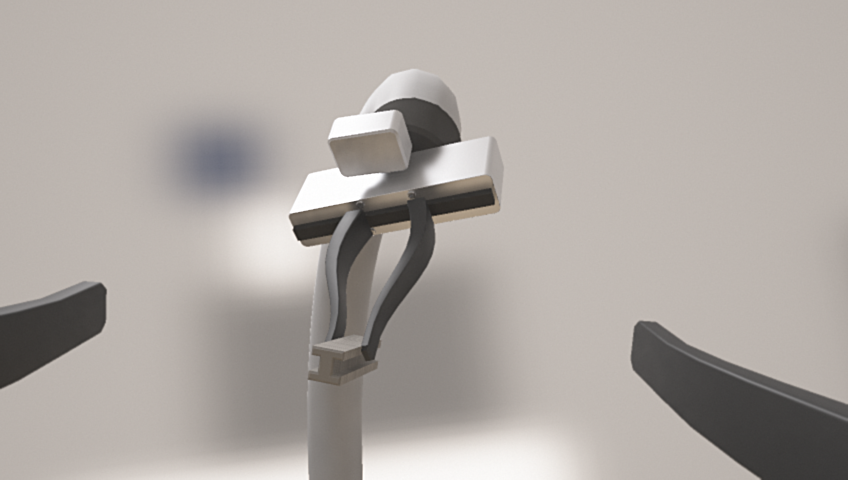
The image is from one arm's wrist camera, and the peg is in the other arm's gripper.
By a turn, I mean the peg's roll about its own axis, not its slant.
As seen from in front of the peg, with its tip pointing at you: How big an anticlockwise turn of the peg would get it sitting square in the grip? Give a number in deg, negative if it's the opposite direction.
17.5
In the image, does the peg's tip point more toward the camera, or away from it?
toward
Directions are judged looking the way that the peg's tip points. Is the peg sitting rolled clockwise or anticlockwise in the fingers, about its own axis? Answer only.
anticlockwise
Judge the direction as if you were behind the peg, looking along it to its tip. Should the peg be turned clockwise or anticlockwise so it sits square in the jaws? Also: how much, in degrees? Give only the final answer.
clockwise, 17.5°
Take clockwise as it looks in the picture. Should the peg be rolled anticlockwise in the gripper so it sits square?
yes
